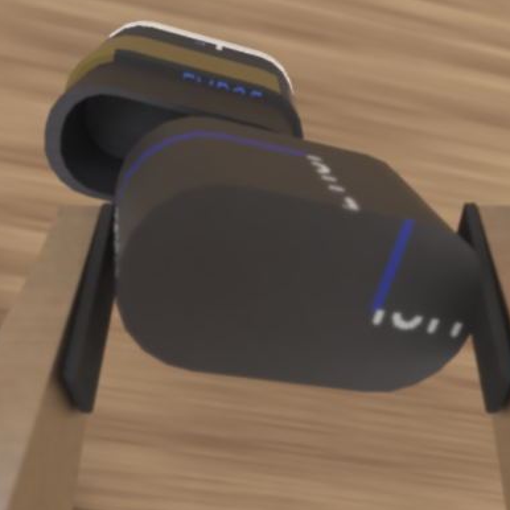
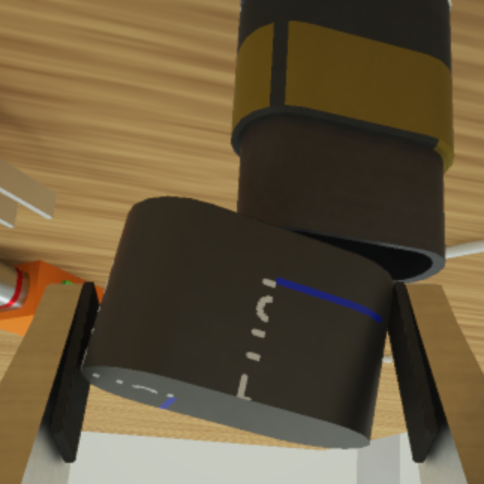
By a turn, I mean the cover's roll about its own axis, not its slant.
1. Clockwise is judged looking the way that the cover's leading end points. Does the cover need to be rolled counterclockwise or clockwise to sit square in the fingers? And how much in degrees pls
17° counterclockwise

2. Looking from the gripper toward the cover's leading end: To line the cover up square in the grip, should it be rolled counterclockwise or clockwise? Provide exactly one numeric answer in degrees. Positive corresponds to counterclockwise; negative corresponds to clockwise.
17

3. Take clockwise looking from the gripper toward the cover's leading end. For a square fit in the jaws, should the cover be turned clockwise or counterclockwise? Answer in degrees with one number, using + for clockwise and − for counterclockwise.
-17
